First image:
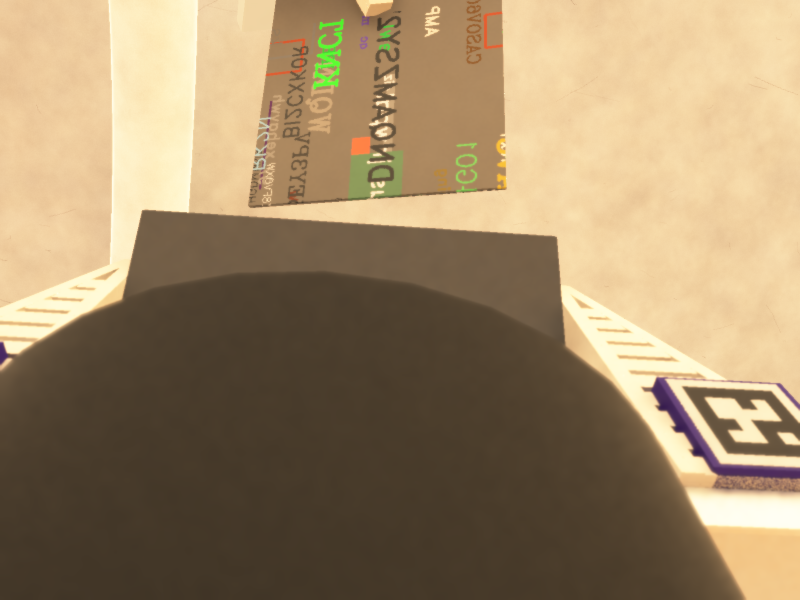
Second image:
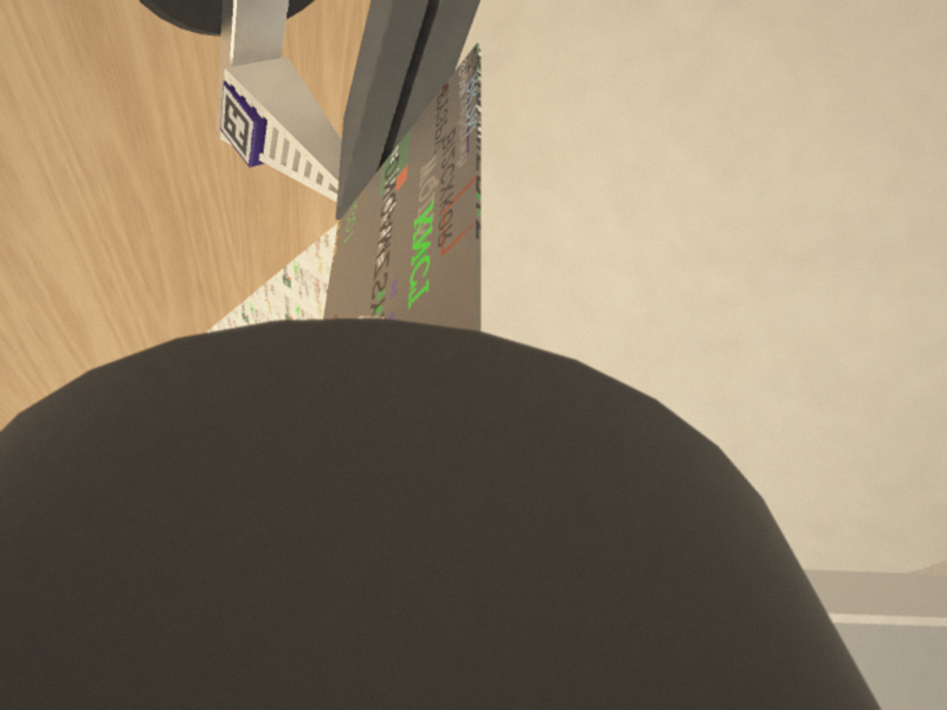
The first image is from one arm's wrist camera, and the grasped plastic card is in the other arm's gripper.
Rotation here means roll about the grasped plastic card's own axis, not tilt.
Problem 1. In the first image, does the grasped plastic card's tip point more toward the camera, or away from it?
toward

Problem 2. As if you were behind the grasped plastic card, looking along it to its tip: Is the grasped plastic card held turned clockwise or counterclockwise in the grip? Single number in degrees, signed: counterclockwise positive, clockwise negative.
-30

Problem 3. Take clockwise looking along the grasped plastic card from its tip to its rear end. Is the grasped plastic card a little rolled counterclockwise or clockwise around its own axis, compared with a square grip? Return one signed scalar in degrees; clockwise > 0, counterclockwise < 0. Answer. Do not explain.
-30
